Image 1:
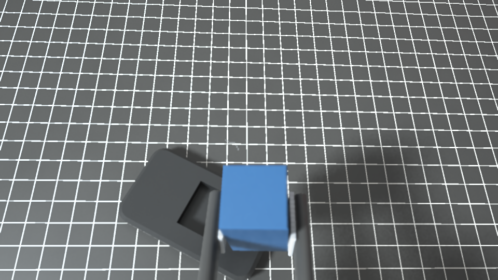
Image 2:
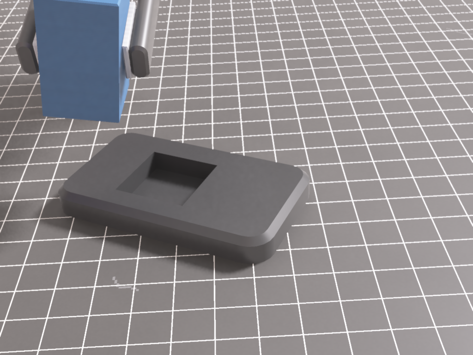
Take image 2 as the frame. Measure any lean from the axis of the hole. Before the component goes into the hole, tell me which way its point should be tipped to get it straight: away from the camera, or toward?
Toward
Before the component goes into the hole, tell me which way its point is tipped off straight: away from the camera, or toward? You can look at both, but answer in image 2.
Away
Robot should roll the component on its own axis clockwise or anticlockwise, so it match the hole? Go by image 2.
clockwise
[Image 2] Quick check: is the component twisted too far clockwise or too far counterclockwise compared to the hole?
counterclockwise
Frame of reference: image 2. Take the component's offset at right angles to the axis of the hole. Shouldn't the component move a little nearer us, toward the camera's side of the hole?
Yes
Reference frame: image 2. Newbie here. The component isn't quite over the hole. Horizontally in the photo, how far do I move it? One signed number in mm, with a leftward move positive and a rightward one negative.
-19.9 mm
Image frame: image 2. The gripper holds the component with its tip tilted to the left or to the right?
The tip is tilted to the left.
